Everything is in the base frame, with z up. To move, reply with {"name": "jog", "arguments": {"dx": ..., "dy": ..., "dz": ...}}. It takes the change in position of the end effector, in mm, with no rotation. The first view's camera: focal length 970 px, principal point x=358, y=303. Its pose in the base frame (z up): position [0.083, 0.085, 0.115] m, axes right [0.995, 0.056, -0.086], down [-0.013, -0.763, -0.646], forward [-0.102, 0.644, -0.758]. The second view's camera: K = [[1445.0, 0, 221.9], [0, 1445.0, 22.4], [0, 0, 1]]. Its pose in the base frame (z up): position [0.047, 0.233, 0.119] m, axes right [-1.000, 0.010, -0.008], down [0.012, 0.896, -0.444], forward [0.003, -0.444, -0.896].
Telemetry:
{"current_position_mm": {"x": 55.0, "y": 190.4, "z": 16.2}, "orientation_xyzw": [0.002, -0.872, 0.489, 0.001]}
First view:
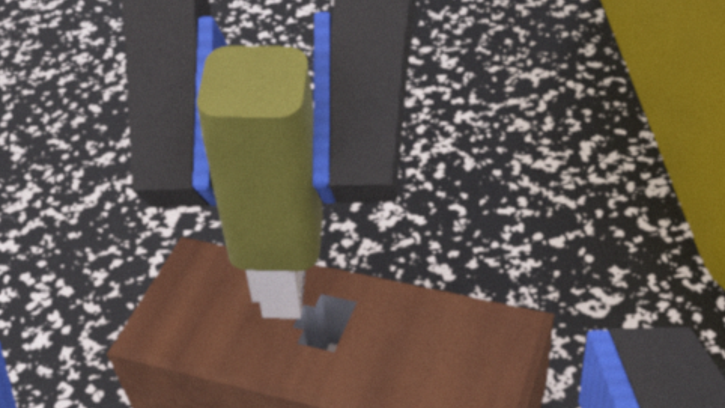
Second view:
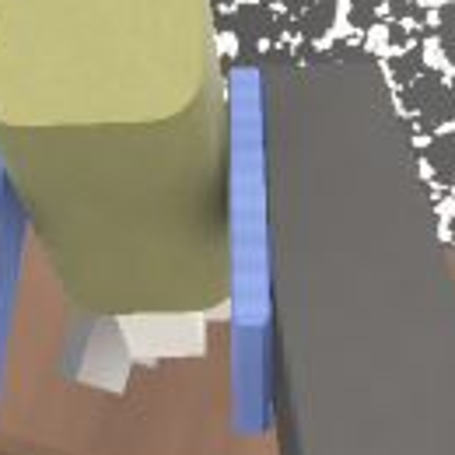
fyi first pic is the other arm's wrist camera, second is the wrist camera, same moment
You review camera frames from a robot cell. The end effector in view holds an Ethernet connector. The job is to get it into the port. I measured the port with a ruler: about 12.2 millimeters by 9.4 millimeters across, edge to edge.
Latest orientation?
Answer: [0.002, -0.872, 0.489, 0.001]

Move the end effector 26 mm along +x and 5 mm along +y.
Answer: {"name": "jog", "arguments": {"dx": 26.0, "dy": 5.0, "dz": 0.0}}
